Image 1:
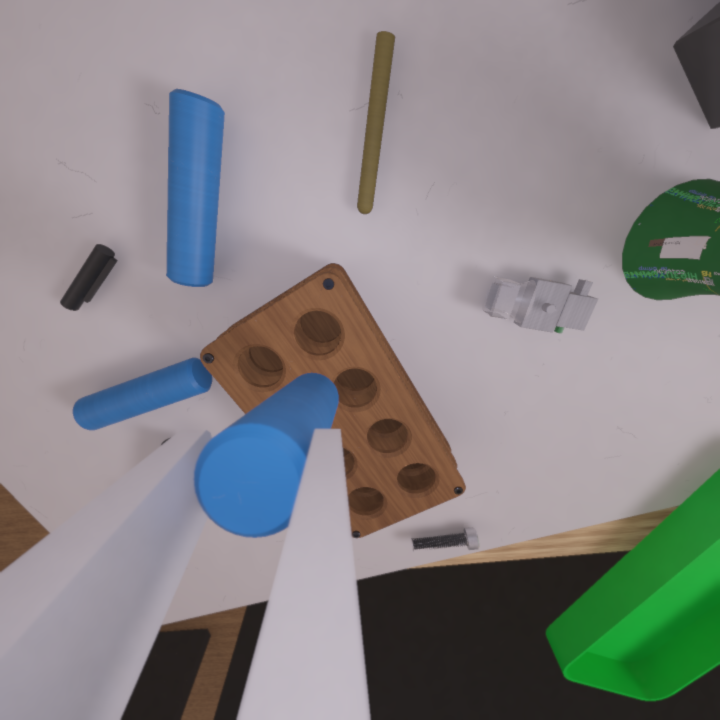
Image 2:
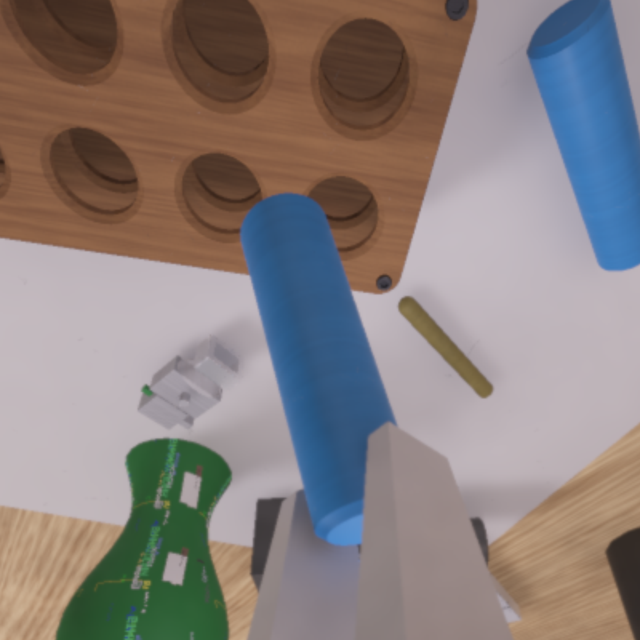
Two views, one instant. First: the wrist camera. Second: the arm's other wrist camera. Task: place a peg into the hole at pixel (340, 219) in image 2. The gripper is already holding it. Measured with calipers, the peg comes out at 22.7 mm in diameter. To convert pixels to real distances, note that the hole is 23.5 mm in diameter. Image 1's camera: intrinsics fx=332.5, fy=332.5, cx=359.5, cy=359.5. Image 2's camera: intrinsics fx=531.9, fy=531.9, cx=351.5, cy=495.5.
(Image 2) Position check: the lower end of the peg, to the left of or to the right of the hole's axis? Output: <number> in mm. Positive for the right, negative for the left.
-16
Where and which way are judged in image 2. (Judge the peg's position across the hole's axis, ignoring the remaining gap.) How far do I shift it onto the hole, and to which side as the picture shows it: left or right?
16 mm to the right
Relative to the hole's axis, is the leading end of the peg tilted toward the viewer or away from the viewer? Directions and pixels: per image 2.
toward
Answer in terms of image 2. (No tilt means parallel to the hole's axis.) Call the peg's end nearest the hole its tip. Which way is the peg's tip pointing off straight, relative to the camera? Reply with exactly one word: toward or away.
toward
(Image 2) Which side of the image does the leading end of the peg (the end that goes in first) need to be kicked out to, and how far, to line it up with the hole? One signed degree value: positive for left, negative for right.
-14°
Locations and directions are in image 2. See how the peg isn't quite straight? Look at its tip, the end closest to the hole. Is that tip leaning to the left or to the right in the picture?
Left
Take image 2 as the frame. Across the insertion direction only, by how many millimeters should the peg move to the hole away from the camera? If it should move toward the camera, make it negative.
+11 mm
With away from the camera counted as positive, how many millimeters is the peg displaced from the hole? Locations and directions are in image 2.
-11 mm
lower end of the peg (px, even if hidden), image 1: [313, 397]
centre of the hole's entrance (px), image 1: [317, 334]
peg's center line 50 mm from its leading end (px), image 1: [288, 431]
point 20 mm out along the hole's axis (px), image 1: [311, 349]
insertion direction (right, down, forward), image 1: [0.00, -0.39, 0.92]
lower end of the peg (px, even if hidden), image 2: [283, 228]
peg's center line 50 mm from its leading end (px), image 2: [330, 387]
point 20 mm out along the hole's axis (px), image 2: [341, 256]
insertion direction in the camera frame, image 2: [-0.03, -0.82, 0.57]
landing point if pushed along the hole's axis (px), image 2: [287, 176]
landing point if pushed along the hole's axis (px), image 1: [320, 371]
